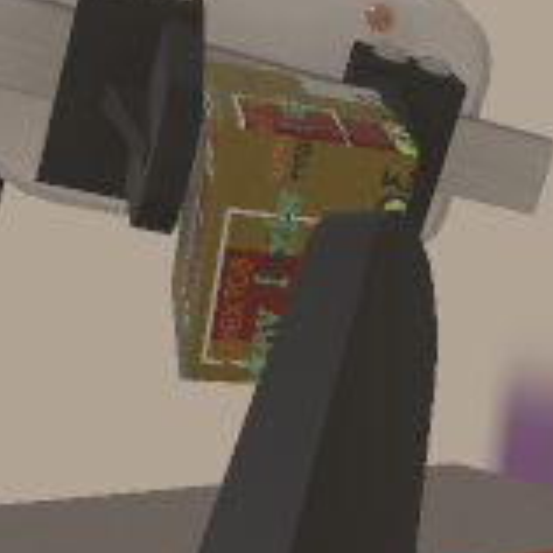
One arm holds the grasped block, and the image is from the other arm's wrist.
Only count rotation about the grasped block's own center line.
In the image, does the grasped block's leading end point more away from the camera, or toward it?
Toward
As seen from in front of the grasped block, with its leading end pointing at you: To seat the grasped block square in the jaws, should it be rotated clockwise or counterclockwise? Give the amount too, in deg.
Clockwise, 5°
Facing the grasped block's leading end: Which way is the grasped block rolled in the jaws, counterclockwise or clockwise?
Counterclockwise
